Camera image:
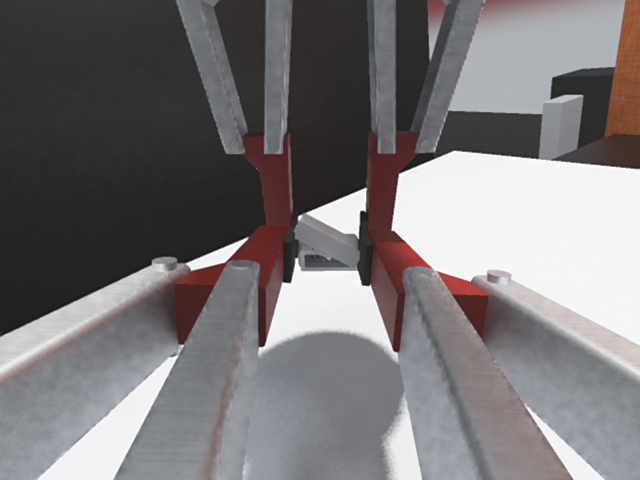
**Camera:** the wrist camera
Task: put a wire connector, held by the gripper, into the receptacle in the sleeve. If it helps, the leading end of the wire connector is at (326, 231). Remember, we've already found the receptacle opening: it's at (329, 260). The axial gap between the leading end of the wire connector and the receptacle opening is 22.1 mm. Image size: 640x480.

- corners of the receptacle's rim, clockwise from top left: (304, 254), (355, 254), (354, 267), (304, 267)
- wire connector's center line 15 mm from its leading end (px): (327, 243)
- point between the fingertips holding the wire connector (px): (326, 246)
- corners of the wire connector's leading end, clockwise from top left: (303, 212), (355, 239), (348, 251), (297, 224)
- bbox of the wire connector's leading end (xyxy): [297, 212, 355, 251]
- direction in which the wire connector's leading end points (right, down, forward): [0.00, -0.25, 0.97]
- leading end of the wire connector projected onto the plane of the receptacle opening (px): (325, 219)
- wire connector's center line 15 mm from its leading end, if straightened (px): (327, 243)
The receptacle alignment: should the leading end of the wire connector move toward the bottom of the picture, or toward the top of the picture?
down
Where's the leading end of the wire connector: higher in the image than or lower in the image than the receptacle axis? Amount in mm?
higher, 18 mm
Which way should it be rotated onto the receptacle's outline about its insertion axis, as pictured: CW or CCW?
CCW
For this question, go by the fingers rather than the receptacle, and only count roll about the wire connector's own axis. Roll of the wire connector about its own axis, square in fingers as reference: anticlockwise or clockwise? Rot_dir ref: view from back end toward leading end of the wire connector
clockwise
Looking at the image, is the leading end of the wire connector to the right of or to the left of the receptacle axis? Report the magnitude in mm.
left, 2 mm
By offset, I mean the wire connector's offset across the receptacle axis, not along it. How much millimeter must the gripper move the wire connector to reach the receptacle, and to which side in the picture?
2 mm to the right
